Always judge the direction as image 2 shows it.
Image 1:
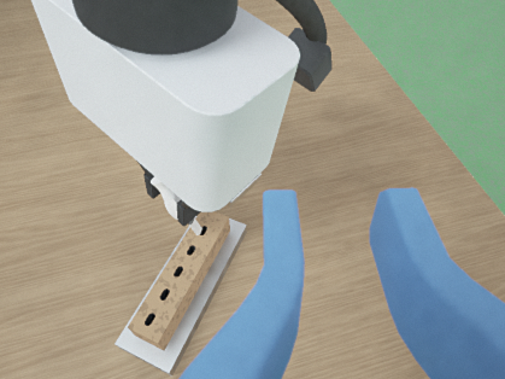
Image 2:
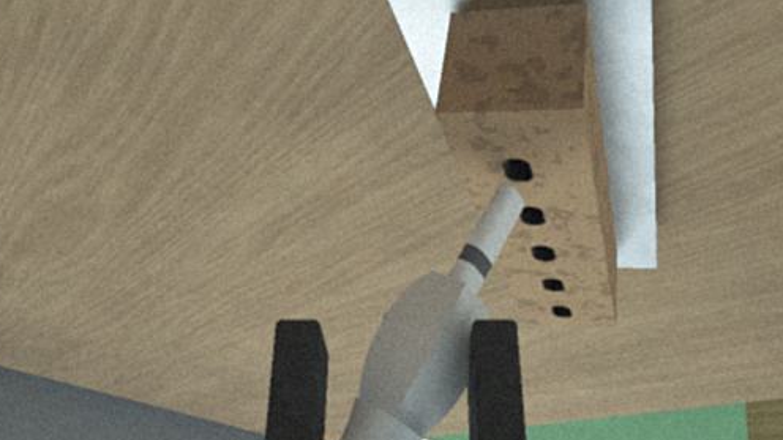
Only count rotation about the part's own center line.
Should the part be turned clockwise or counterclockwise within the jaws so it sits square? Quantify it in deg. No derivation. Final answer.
30° clockwise
